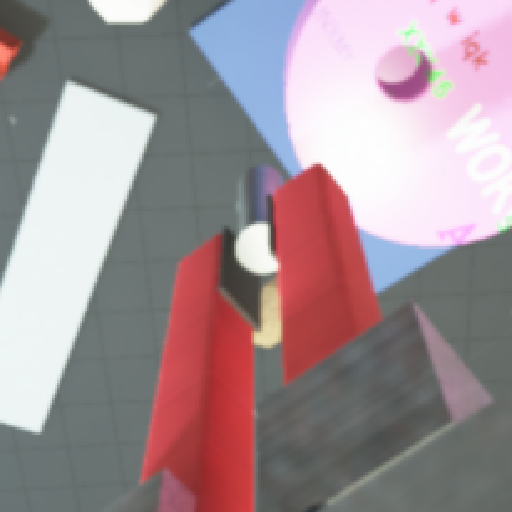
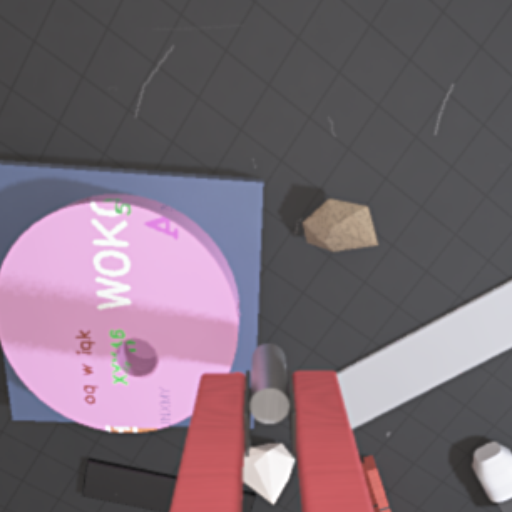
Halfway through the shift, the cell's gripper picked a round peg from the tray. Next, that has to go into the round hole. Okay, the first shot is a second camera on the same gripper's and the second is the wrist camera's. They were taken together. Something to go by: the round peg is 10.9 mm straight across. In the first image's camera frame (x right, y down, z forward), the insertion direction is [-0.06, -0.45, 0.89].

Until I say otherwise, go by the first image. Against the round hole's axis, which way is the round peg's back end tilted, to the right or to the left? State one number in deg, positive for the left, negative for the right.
0.0
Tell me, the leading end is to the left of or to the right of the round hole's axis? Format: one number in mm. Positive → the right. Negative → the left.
-40
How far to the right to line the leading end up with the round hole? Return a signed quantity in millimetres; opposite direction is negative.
40
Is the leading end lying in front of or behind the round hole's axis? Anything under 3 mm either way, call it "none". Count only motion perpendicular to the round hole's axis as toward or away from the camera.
behind
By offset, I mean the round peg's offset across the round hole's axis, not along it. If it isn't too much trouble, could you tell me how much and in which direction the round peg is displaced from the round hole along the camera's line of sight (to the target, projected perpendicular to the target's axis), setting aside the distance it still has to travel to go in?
17 mm away from the camera
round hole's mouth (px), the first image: (405,73)
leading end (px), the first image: (261,186)
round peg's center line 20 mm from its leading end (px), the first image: (261,217)
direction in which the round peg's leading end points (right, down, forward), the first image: [-0.06, -0.45, 0.89]
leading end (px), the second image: (268,359)
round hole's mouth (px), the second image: (136,359)
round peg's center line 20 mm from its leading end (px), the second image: (269,382)
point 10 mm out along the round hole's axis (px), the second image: (130,370)
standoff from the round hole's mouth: 3 mm
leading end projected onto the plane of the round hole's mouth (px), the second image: (268,356)
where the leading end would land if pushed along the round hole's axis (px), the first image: (261,182)
